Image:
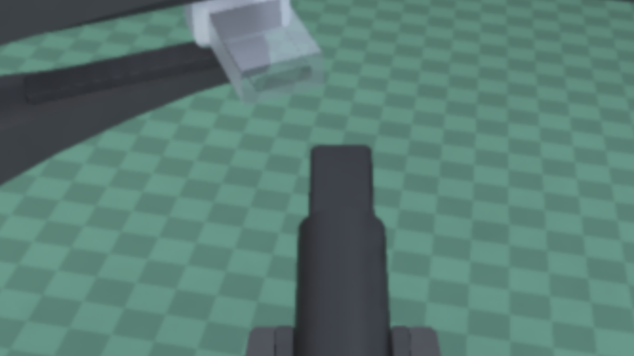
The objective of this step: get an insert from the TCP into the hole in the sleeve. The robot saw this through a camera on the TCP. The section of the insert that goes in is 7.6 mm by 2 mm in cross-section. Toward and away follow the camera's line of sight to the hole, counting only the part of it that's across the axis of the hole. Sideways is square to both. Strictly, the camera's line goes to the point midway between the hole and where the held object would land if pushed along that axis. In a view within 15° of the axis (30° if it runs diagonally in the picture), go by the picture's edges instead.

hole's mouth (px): [283, 78]
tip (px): [341, 151]
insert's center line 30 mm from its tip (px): [342, 338]
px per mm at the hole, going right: 7.8
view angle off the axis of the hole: 39 deg
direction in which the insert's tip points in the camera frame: [0.03, -0.68, 0.73]
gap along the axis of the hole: 13 mm
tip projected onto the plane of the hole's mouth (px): [305, 95]
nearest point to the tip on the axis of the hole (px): [318, 134]

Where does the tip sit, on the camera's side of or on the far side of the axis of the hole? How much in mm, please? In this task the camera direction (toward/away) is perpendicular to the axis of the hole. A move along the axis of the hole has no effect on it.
far side, 4 mm

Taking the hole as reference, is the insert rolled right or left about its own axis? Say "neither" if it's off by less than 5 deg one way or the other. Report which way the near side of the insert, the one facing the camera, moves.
neither

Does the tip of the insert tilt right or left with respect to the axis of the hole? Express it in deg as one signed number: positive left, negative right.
-20

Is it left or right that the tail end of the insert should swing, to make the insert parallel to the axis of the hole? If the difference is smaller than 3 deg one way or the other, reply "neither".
right
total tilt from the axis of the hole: 22 deg
